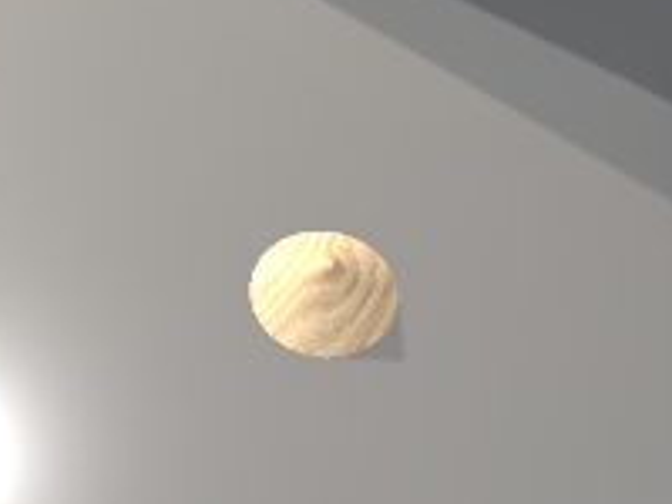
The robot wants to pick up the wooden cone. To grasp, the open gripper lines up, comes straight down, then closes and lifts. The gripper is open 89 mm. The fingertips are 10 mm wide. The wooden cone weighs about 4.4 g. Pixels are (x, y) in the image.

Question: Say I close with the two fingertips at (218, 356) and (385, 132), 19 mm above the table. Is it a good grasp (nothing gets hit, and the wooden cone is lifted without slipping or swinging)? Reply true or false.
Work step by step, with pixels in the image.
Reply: Way in: clear.
Between the pads: nothing. They close 6 mm short of it.
Answer: false
